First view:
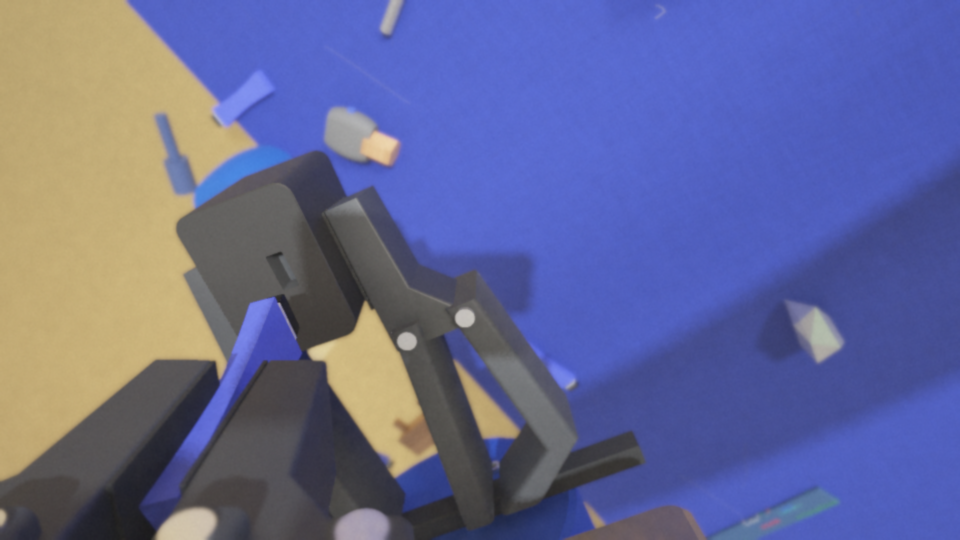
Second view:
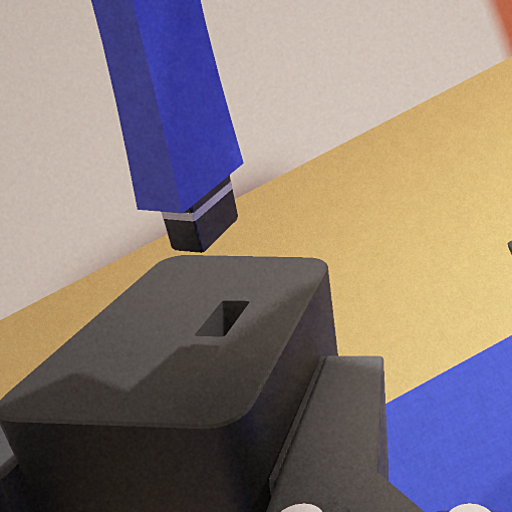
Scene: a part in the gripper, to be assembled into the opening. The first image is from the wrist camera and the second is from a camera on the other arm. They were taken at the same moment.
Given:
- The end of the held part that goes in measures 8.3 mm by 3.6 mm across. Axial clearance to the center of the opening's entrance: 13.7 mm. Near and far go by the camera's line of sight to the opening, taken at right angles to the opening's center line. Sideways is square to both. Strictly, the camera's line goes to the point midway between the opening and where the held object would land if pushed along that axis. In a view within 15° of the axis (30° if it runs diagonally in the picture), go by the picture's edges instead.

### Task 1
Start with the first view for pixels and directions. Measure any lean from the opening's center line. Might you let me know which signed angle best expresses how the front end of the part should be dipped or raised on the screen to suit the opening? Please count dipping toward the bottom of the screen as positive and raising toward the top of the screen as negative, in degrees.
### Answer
+4°
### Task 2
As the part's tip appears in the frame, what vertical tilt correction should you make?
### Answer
Tip tilted down
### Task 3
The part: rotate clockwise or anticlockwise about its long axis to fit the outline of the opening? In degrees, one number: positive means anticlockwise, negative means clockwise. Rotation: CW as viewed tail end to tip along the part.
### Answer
5
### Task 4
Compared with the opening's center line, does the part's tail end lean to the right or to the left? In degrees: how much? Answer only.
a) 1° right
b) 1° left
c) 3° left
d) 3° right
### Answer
d
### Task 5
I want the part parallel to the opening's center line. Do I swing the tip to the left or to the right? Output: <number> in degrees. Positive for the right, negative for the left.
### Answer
3
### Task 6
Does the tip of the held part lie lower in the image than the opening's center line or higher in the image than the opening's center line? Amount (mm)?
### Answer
Lower, 3.1 mm
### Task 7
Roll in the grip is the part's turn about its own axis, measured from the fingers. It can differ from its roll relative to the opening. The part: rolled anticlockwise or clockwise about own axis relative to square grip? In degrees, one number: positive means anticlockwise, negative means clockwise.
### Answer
15
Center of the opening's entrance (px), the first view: (282, 271)
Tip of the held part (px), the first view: (283, 312)
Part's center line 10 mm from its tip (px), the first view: (271, 341)
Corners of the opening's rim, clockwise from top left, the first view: (265, 256), (281, 251), (299, 285), (283, 291)
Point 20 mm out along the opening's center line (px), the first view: (251, 313)
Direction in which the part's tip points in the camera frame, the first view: [-0.08, -0.44, 0.89]
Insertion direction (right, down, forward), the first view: [-0.03, -0.37, 0.93]
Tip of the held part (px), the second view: (207, 233)
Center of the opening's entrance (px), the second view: (223, 317)
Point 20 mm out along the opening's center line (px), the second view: (190, 166)
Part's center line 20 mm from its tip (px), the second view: (160, 43)
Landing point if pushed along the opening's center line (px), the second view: (229, 336)
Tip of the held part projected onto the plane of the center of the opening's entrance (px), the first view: (301, 284)
